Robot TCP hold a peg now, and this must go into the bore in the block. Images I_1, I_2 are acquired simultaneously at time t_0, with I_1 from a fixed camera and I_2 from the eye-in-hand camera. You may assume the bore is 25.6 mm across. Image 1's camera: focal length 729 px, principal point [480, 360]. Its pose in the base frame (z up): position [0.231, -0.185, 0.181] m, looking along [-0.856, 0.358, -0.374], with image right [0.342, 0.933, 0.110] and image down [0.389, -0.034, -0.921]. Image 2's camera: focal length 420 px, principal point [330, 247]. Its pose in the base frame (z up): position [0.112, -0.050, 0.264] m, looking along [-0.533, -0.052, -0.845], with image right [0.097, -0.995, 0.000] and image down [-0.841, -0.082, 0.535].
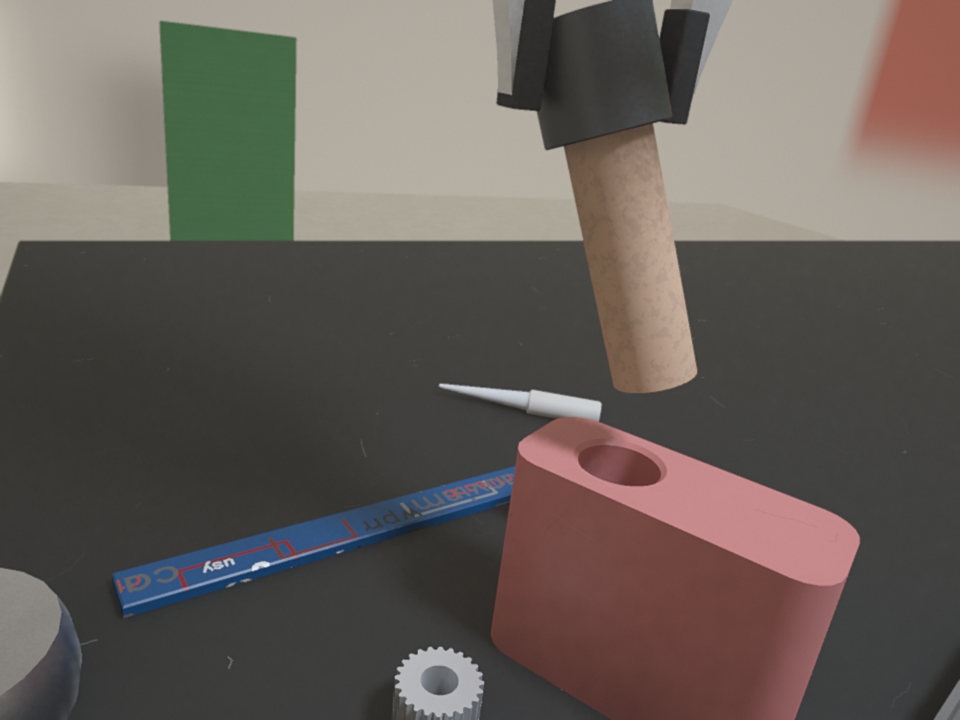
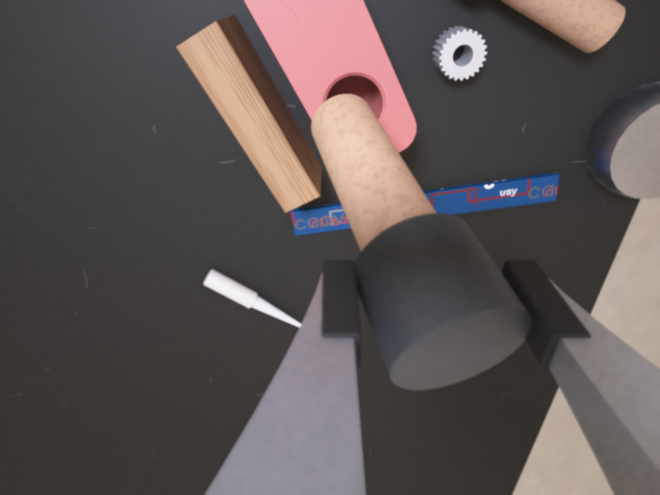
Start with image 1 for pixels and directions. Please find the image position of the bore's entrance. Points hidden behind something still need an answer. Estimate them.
[620, 461]

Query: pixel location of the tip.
[654, 377]

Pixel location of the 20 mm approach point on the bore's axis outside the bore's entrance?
[632, 402]

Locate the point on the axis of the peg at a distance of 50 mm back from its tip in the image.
[622, 210]

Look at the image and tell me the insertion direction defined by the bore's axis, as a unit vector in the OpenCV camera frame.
[-0.11, 0.92, 0.37]

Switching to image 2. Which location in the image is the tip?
[341, 123]

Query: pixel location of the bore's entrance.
[354, 106]

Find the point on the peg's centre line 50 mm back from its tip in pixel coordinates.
[386, 209]

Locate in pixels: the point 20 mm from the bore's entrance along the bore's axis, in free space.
[356, 119]

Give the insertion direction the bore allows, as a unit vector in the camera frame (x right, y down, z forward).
[0.00, -0.54, 0.84]

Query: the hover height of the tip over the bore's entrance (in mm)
28 mm

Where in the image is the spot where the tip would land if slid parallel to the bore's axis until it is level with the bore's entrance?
[340, 105]

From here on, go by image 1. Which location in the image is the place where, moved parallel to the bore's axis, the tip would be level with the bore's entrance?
[636, 459]

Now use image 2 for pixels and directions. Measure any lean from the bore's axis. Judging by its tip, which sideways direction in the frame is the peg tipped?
Left

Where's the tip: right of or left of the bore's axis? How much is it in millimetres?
left, 6 mm

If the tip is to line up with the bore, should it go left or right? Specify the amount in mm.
right, 6 mm

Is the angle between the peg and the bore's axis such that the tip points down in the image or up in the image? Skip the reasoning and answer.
up

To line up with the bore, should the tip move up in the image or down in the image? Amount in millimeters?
0 mm

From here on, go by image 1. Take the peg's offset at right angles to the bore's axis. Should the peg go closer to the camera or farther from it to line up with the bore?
Closer

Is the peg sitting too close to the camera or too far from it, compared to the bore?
Too far

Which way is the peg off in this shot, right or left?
It's off to the right.

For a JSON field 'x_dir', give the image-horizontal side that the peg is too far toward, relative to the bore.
right
